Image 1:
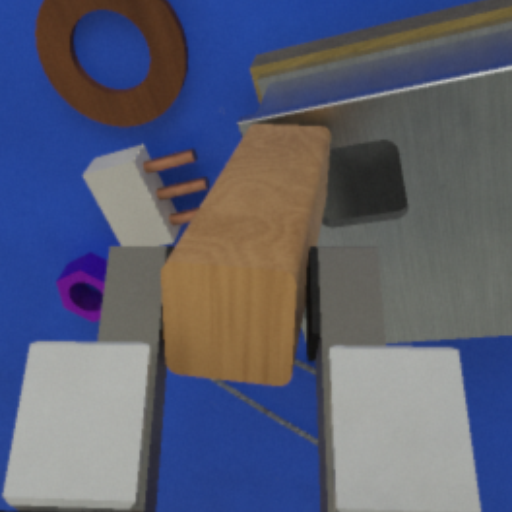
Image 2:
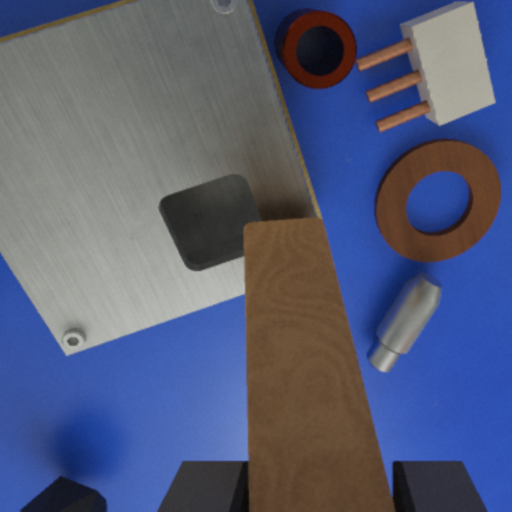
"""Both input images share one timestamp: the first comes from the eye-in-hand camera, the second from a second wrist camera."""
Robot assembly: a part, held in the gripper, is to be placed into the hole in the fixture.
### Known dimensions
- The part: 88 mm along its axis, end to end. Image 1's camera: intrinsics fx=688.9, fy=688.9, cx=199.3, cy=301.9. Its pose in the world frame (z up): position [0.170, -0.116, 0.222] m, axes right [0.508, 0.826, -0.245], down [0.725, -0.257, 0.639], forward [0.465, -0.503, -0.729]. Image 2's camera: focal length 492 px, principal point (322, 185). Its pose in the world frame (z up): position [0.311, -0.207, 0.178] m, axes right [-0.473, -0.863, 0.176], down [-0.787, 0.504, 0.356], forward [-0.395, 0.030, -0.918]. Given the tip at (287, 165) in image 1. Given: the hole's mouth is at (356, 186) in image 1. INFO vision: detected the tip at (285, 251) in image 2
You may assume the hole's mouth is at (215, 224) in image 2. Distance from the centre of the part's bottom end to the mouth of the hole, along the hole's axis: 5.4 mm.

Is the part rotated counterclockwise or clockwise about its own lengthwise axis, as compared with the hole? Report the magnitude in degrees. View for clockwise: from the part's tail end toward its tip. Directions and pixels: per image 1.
15 deg clockwise

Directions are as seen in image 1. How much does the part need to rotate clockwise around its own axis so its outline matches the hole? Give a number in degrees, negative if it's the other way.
-15

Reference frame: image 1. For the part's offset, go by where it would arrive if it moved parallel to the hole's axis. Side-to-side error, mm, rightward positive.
-20.4 mm

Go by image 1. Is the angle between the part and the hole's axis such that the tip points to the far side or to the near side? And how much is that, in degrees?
12 deg to the far side

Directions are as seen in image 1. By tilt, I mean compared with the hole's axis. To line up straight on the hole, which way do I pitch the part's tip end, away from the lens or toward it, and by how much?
Toward the lens, 12°

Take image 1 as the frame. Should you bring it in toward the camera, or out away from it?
Out away from it

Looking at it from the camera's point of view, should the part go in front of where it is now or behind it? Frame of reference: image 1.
behind
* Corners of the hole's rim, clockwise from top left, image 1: (302, 154), (396, 137), (410, 217), (321, 229)
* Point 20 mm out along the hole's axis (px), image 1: (350, 225)
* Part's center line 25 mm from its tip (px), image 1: (275, 196)
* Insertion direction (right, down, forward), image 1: [0.24, -0.64, 0.73]
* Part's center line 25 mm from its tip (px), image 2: (293, 315)
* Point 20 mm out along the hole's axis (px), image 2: (213, 258)
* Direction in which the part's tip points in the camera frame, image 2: [-0.15, -0.54, 0.83]
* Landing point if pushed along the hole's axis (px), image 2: (283, 242)
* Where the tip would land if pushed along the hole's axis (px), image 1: (290, 156)
